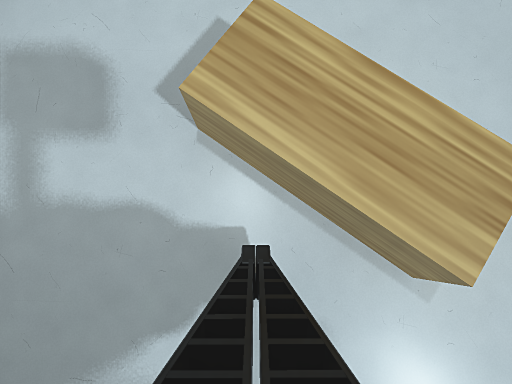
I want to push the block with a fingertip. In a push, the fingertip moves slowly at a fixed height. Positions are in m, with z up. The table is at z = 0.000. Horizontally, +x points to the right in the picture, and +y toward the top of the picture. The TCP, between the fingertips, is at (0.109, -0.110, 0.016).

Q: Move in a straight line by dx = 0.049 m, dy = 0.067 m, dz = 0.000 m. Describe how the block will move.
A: It slides along with almost no turn.

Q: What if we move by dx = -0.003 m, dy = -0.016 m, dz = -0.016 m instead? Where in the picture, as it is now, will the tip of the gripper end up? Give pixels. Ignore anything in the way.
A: (249, 292)
